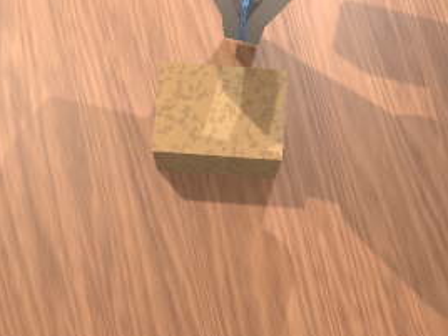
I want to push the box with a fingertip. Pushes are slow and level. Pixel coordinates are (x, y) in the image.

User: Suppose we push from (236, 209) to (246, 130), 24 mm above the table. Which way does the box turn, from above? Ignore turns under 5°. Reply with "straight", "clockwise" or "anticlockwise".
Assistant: anticlockwise
